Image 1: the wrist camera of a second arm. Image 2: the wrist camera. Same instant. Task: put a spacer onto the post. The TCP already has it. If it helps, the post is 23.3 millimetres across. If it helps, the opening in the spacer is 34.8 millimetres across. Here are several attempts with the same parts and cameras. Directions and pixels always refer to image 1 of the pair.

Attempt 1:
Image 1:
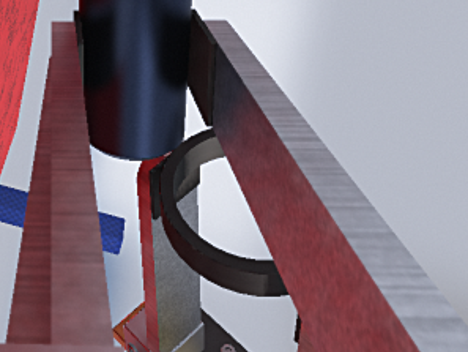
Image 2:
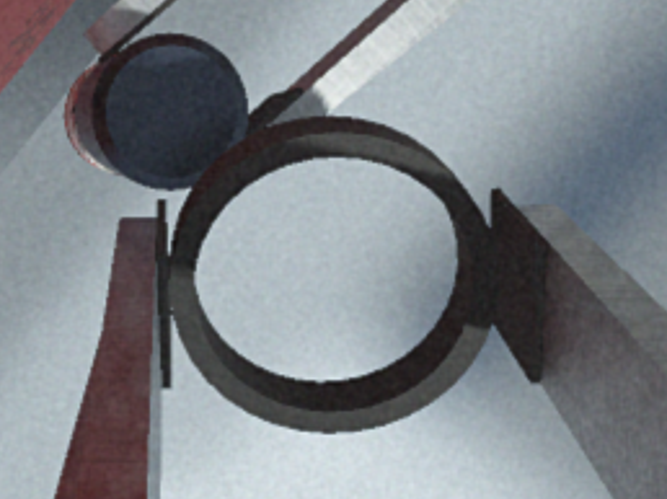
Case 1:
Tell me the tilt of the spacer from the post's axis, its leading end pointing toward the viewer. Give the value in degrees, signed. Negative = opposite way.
16.8

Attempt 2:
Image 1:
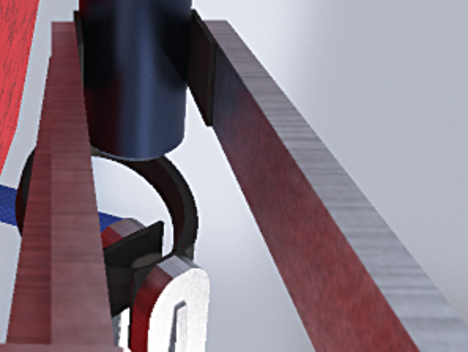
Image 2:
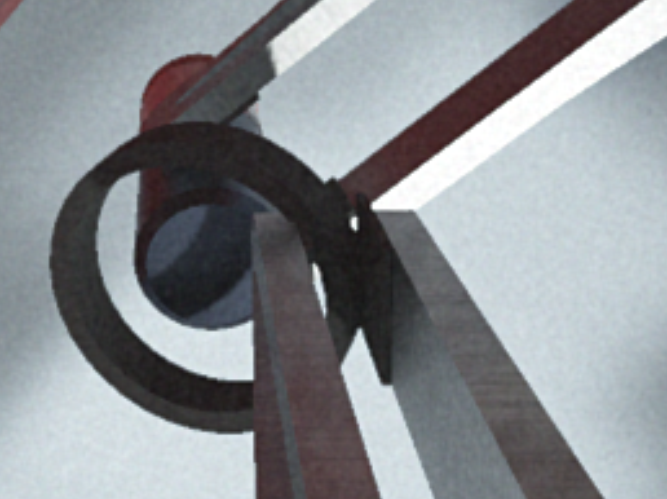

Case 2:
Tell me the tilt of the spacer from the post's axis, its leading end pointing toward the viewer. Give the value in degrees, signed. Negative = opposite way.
16.9

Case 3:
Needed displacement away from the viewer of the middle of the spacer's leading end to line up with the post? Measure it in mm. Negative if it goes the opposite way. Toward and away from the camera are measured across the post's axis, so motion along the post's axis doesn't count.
4.2

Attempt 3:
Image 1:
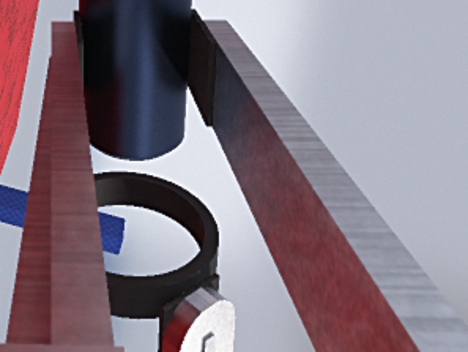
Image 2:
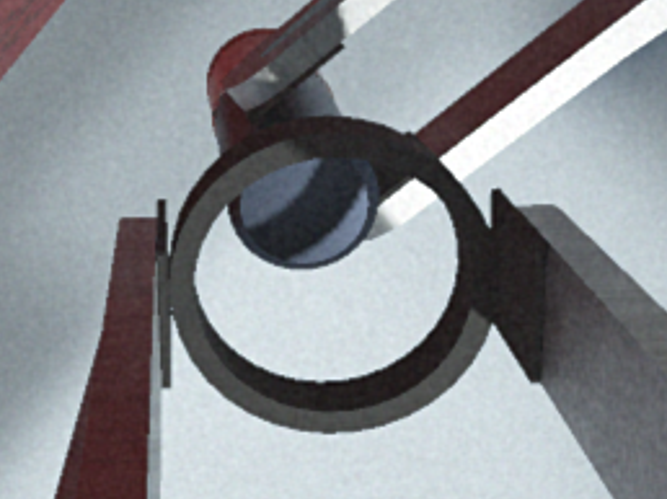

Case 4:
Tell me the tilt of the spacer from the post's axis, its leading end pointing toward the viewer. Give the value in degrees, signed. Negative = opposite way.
0.0

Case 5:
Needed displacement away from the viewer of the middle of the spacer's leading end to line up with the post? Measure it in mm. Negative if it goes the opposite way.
0.0

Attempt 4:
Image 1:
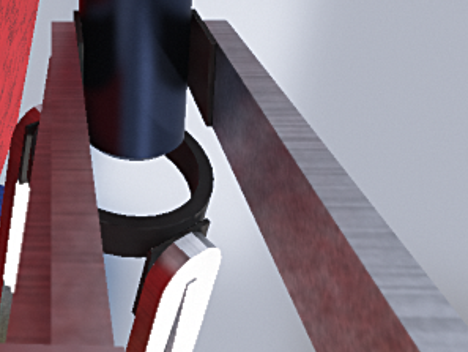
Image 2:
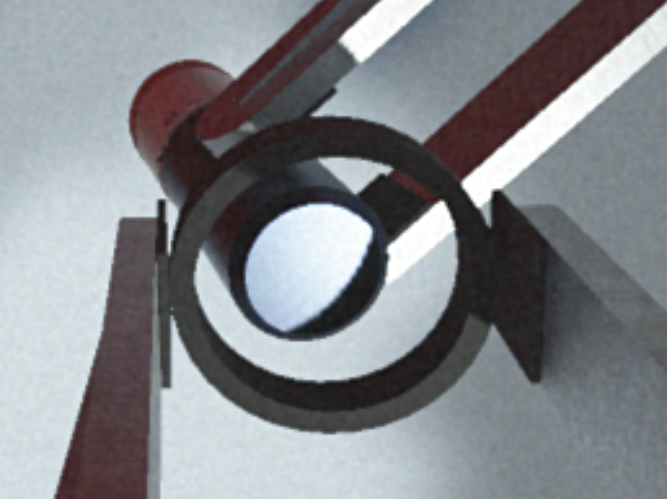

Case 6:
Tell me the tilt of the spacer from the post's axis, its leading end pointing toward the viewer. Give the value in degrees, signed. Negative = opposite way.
7.7

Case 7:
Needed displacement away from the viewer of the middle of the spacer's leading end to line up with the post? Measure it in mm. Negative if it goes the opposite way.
2.0
